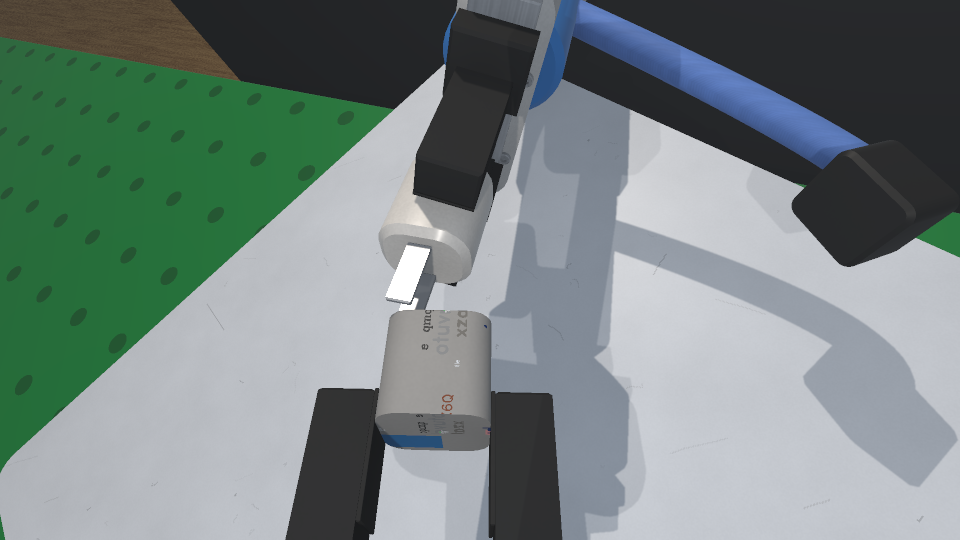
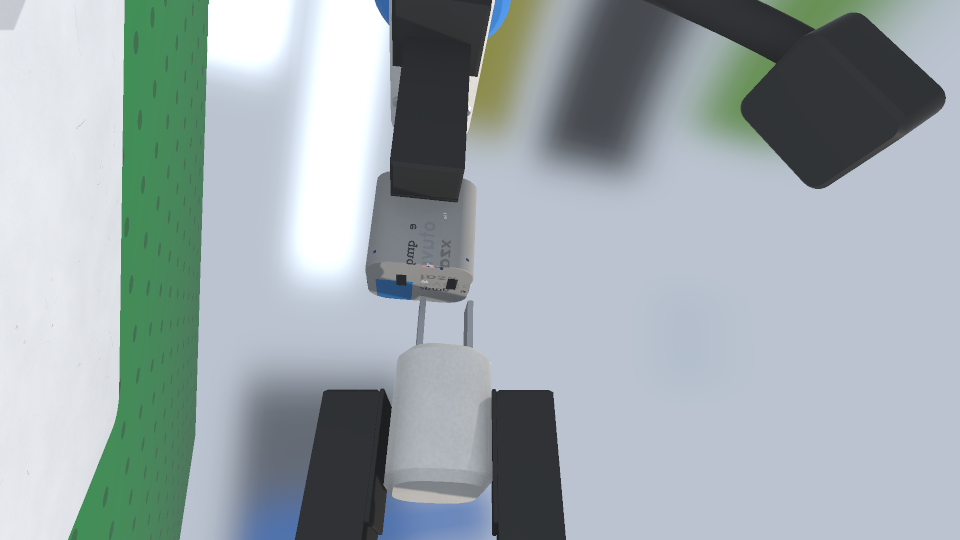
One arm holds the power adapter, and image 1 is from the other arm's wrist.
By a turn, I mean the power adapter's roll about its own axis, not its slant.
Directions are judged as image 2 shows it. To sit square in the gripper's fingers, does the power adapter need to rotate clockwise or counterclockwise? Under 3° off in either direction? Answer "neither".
counterclockwise
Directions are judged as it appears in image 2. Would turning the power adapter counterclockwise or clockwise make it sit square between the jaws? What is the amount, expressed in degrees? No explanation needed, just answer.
counterclockwise, 11°
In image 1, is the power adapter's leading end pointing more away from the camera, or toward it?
toward
